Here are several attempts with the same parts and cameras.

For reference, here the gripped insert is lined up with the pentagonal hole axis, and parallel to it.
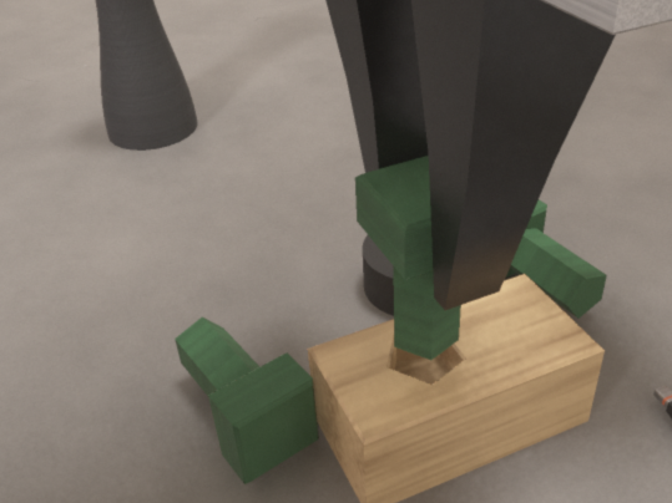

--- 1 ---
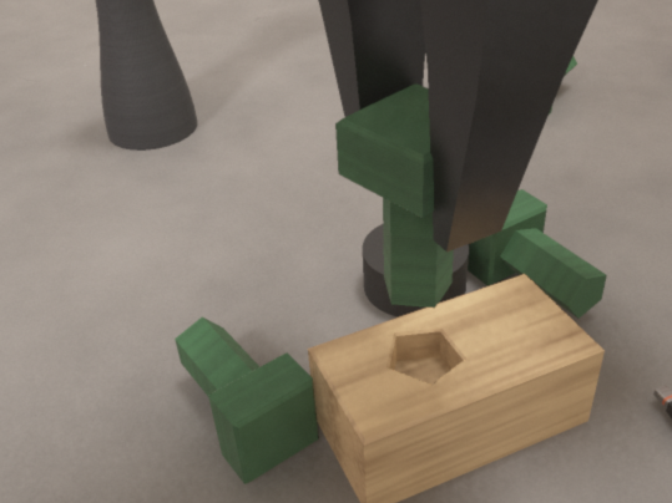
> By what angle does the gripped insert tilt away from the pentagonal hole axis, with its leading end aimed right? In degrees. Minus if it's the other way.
0
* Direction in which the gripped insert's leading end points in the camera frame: [0.05, 0.80, 0.60]

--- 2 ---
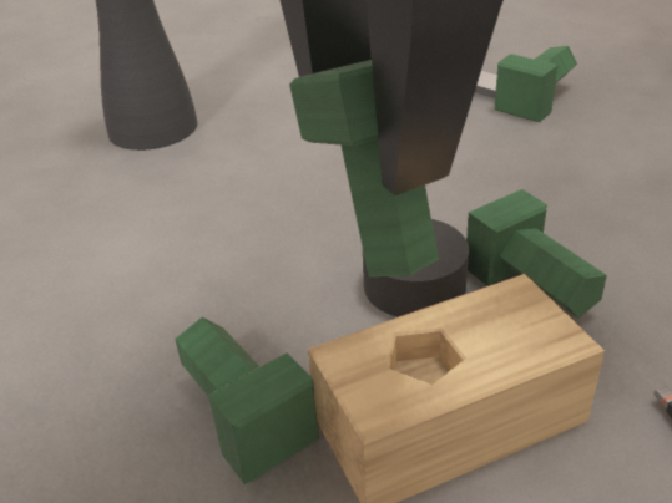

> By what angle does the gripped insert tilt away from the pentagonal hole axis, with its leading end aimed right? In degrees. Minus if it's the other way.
11
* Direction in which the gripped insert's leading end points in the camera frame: [0.21, 0.94, 0.28]

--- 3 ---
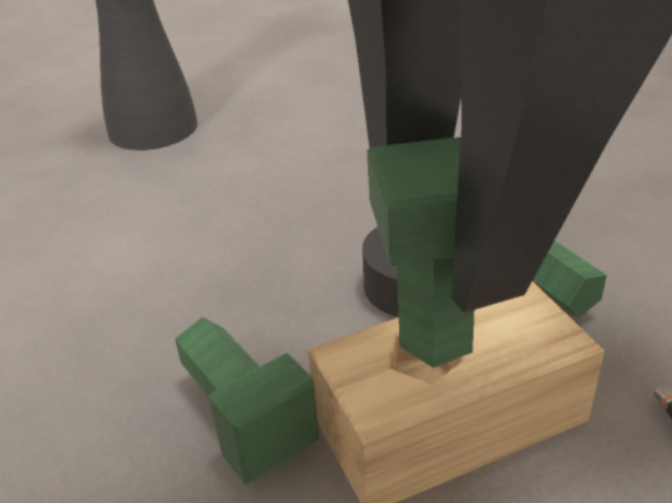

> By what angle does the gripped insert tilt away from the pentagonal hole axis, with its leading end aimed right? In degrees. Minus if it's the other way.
1
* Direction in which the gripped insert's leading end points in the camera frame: [0.07, 0.82, 0.56]

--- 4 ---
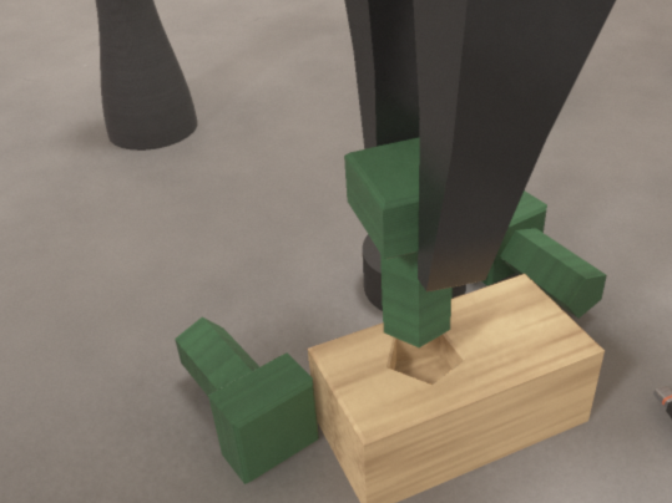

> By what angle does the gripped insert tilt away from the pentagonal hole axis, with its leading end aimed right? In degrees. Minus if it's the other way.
1
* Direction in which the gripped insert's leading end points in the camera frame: [0.06, 0.81, 0.59]
